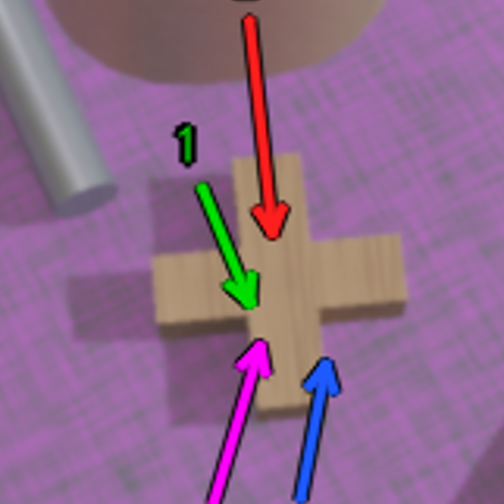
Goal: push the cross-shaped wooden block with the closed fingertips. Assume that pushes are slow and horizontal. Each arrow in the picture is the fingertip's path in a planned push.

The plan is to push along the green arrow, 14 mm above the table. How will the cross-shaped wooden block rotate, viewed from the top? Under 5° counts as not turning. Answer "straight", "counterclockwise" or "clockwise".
counterclockwise
